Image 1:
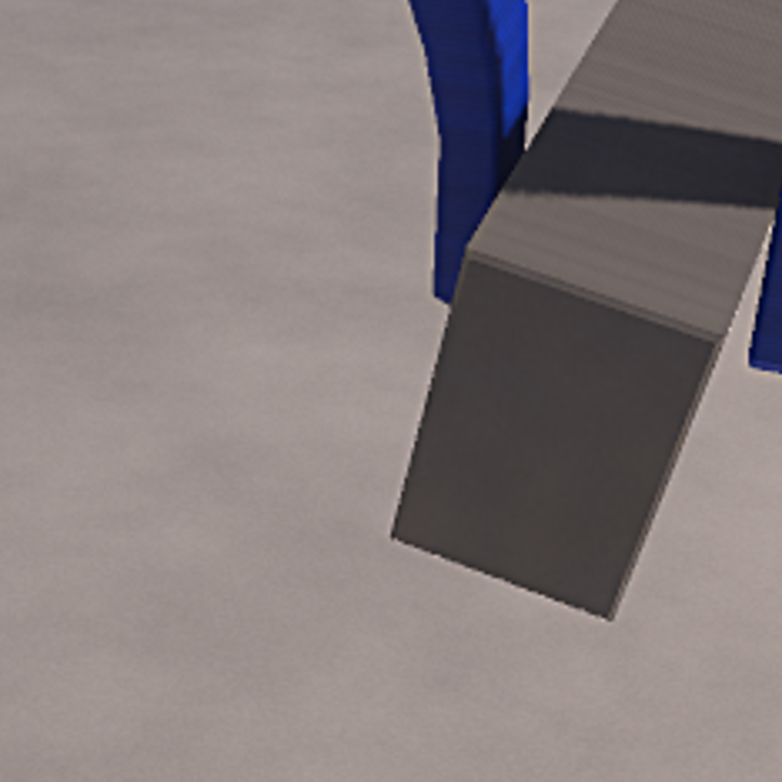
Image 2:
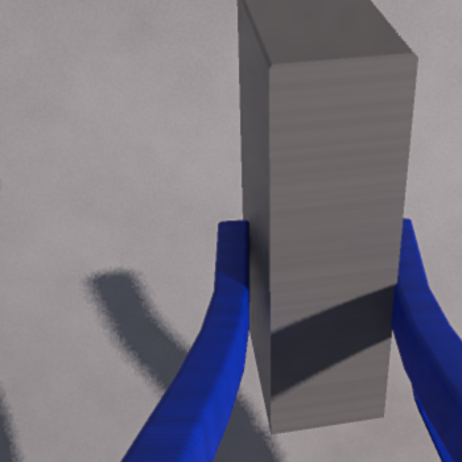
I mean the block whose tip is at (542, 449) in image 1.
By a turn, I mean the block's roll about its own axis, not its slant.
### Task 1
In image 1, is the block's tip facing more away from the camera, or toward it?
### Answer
toward

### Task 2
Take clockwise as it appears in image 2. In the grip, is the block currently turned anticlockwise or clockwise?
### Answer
anticlockwise

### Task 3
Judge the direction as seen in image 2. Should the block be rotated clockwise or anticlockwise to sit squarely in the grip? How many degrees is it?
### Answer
clockwise, 9.4 degrees

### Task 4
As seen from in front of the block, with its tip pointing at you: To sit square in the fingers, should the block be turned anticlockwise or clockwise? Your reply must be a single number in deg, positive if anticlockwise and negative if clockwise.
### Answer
9.4
